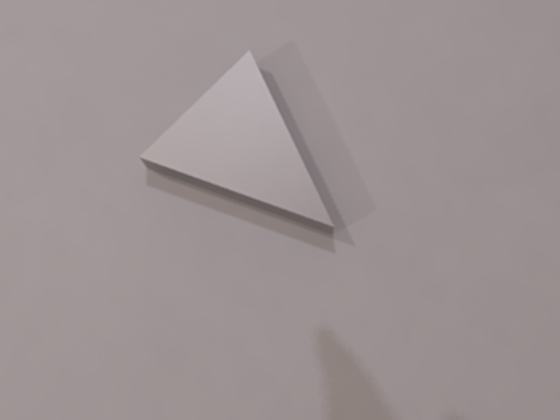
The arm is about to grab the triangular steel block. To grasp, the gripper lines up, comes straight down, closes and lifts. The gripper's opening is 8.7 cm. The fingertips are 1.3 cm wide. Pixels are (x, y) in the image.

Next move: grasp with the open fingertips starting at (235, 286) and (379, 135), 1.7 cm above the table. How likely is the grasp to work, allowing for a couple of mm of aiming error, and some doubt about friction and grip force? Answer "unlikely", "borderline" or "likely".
unlikely
